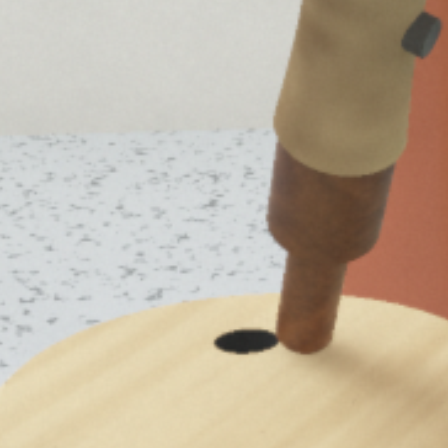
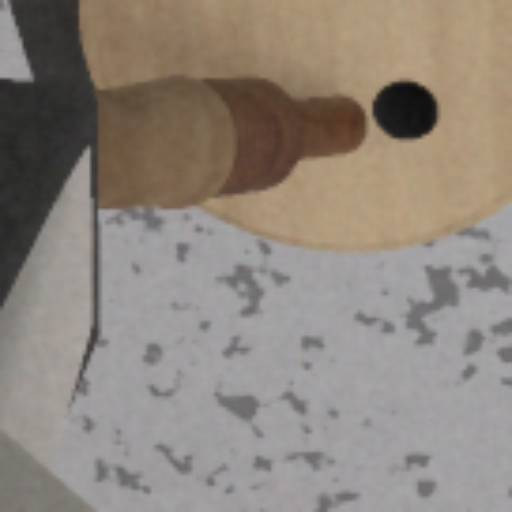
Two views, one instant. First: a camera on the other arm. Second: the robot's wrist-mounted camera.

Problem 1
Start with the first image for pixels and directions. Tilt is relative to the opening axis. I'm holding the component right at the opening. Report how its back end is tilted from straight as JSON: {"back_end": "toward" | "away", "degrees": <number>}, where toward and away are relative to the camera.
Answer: {"back_end": "toward", "degrees": 30}

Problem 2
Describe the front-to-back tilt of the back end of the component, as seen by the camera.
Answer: Leaning toward the camera

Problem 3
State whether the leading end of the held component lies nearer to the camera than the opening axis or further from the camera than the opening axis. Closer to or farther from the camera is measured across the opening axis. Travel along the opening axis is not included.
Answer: nearer

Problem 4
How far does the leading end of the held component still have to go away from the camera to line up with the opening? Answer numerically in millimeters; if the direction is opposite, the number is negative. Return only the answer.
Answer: 2

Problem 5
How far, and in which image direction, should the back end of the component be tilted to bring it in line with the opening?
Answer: 7° to the left

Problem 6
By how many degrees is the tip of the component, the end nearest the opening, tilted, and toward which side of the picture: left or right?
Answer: 7° to the left
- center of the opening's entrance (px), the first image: [247, 341]
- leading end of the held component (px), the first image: [304, 332]
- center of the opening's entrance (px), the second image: [405, 110]
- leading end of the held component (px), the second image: [342, 125]
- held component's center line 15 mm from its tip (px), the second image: [240, 135]
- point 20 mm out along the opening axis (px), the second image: [378, 242]
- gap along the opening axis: 1 mm
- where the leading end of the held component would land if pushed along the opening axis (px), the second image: [344, 117]
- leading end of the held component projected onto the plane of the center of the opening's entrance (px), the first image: [304, 346]

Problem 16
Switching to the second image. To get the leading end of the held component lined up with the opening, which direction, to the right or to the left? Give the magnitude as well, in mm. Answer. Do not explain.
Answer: 4 mm right

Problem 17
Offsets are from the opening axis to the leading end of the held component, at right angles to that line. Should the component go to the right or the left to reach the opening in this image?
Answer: The right
